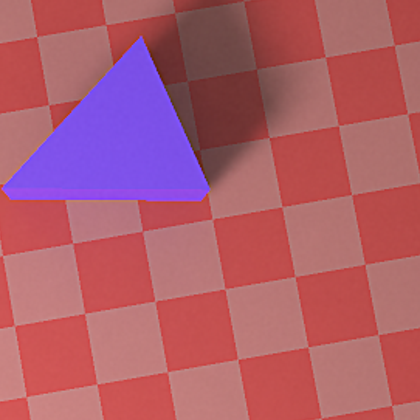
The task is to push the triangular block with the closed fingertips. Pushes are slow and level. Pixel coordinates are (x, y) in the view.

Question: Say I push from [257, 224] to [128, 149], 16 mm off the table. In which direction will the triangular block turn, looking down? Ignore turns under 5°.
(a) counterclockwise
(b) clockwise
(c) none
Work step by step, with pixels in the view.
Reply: In the view, it goes mostly left.
The center of mass is at [117, 145].
The push's line passes through the center of mass.
Pushing left, through the center of mass, slides it with almost no turn.
Answer: c
